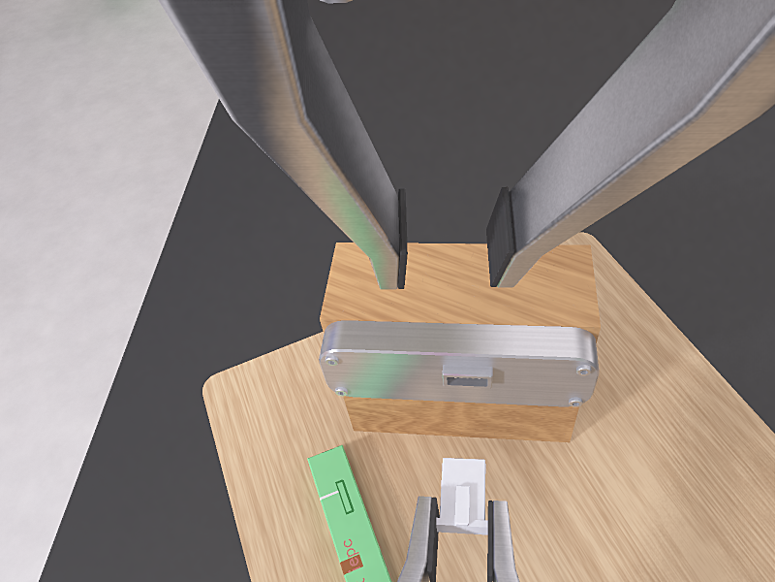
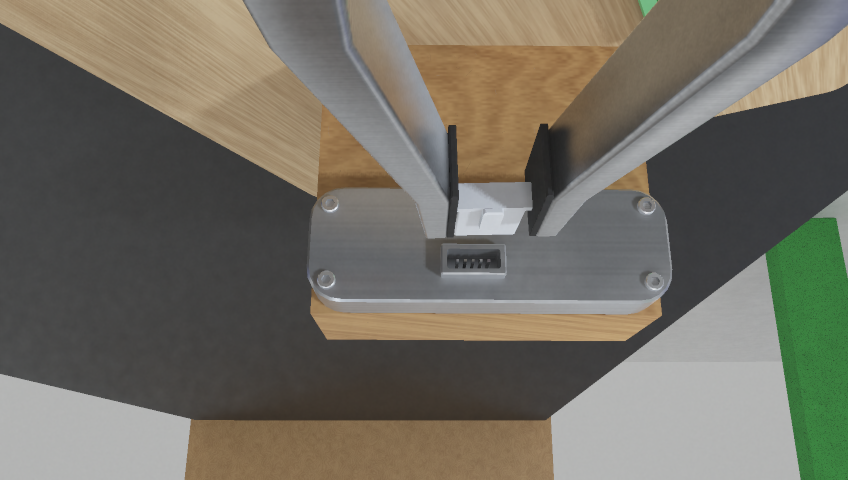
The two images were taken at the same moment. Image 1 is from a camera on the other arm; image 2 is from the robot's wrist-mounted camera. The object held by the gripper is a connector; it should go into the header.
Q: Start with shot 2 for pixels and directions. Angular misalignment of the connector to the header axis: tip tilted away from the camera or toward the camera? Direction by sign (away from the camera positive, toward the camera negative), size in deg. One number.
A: 5
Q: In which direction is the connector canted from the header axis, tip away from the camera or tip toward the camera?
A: away
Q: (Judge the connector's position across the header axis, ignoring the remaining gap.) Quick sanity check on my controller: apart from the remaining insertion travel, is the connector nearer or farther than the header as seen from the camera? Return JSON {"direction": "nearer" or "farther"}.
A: {"direction": "nearer"}
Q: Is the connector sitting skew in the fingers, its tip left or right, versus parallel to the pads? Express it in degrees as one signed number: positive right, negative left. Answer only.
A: 0
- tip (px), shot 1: (464, 461)
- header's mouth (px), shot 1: (467, 382)
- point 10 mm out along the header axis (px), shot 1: (466, 408)
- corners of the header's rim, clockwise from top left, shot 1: (446, 377), (488, 378), (487, 386), (447, 385)
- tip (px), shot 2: (483, 225)
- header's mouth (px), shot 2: (473, 258)
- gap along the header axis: 29.3 mm
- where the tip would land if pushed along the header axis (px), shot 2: (474, 264)
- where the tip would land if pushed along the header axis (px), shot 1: (467, 379)
